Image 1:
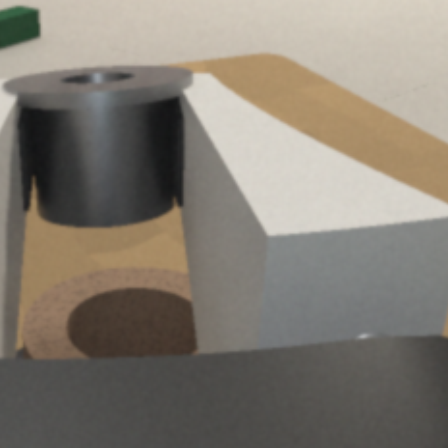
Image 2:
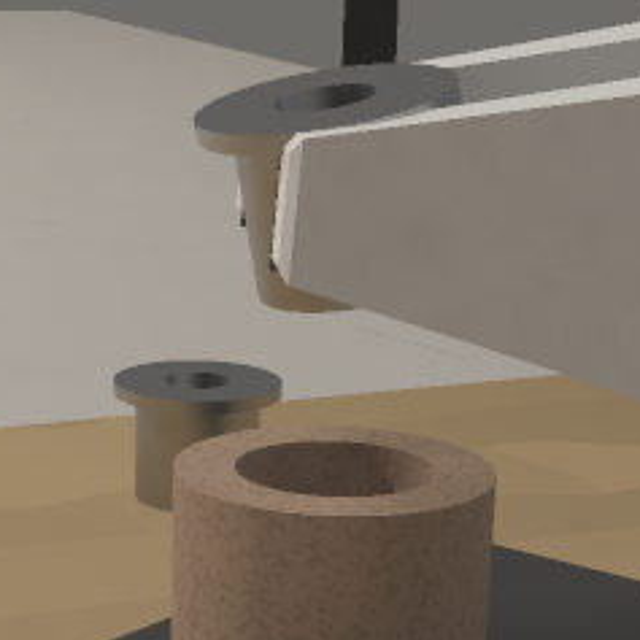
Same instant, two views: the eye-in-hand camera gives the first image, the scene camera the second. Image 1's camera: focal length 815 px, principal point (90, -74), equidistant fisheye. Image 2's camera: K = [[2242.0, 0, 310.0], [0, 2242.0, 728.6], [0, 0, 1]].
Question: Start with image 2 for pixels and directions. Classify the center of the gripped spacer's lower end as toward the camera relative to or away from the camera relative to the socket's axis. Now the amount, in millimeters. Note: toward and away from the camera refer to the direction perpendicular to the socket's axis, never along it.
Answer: Toward, 4.6 mm

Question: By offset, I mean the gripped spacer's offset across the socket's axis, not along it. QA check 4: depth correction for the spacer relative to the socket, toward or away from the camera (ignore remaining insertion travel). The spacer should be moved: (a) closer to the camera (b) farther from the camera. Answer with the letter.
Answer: b

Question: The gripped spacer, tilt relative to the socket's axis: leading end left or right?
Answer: Right

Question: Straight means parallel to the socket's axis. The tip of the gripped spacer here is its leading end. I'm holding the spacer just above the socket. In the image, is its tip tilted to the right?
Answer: Yes

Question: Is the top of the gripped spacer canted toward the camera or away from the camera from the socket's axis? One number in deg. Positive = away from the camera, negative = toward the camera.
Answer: -5.6
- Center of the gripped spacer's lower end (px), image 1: (106, 206)
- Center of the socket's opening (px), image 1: (137, 325)
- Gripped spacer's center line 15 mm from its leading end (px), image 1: (99, 102)
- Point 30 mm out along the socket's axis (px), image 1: (141, 147)
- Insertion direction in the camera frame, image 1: [0.01, 0.99, 0.14]
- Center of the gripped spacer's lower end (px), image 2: (352, 280)
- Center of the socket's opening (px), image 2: (334, 467)
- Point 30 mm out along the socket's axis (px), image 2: (345, 182)
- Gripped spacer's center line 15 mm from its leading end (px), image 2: (330, 132)
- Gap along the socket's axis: 21.0 mm
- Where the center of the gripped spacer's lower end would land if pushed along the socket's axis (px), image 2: (344, 480)
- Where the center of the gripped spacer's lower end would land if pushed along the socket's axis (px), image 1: (105, 326)

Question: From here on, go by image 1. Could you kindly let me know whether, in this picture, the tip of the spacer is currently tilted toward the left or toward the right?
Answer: The tip is tilted toward the right.

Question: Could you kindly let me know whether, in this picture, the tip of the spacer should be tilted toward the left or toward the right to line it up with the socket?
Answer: The tip should be tilted toward the left.
